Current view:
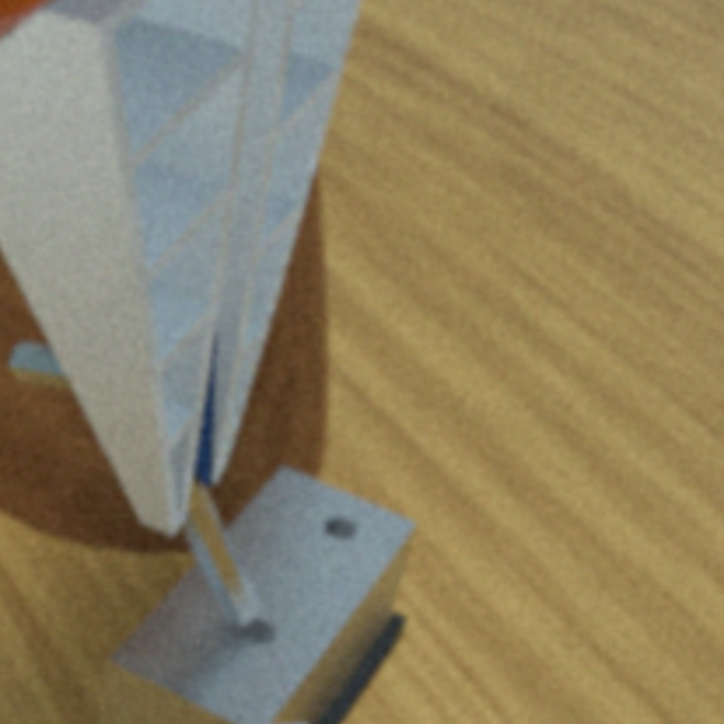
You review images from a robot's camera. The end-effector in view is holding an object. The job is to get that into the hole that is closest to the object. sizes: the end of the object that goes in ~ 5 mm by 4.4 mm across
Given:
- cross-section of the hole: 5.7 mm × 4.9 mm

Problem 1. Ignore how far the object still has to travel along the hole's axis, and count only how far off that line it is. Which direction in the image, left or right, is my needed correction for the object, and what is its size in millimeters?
Right, 2.6 mm

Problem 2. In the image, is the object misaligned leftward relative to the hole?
Yes

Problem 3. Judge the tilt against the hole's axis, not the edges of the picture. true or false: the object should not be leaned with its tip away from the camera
true

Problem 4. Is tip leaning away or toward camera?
away

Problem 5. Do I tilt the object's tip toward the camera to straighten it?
Yes.

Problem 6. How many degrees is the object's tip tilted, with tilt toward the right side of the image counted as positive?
23°

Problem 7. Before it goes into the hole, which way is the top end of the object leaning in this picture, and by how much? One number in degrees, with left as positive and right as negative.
23°

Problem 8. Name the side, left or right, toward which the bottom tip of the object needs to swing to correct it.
left
